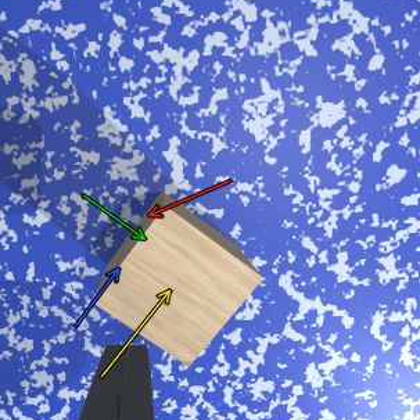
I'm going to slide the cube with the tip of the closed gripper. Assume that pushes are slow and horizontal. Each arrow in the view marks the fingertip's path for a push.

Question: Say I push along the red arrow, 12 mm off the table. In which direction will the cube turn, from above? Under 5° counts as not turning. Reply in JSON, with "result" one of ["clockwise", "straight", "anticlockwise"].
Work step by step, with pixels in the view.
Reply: The push goes from [230, 180] to [149, 215].
In the view, it goes mostly left.
The center of mass is at [174, 270]. Projected to the push's height, it's at [173, 262].
The push's line passes above the center of mass.
Pushing left, above the center of mass, turns it counterclockwise.
Answer: {"result": "anticlockwise"}
